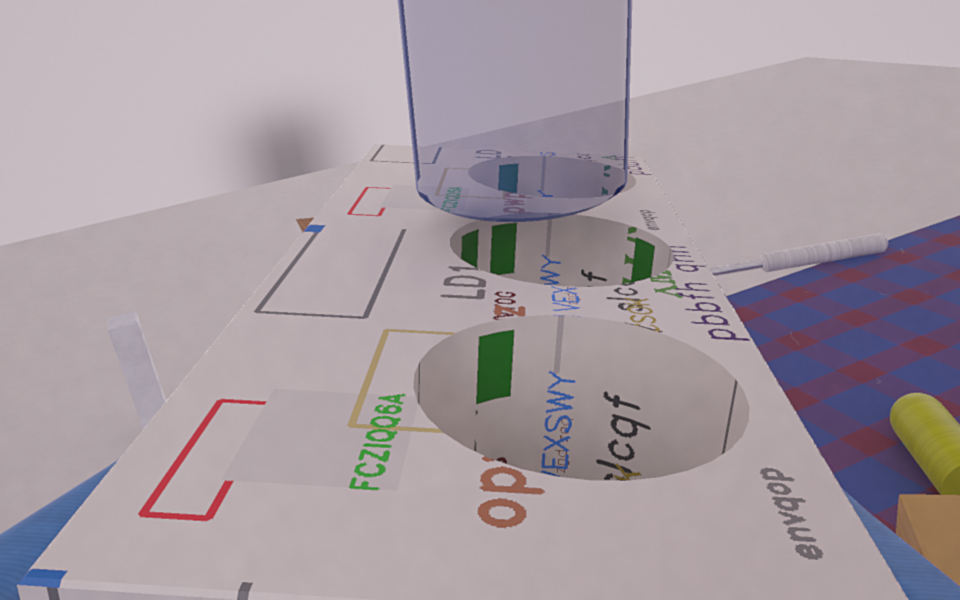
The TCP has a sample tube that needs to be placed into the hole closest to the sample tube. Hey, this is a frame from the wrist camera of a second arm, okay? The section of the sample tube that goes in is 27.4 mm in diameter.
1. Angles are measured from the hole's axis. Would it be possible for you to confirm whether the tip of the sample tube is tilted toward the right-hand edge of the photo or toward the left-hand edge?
It is tilted toward the right-hand edge.
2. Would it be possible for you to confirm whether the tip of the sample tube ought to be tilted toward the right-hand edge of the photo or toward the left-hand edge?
It ought to be tilted toward the left-hand edge.
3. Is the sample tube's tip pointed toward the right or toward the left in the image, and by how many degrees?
Toward the right, 5°
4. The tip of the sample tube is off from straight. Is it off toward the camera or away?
away
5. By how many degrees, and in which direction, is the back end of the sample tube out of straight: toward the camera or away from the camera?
5°, toward the camera
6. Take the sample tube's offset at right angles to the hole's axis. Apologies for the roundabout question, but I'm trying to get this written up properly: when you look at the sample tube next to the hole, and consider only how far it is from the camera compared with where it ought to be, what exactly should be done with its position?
Move it closer to the camera
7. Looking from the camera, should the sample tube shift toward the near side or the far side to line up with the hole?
Near side
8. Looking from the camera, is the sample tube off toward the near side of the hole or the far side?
Far side
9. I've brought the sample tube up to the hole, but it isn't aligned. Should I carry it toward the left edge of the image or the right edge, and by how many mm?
The right edge, 5.6 mm
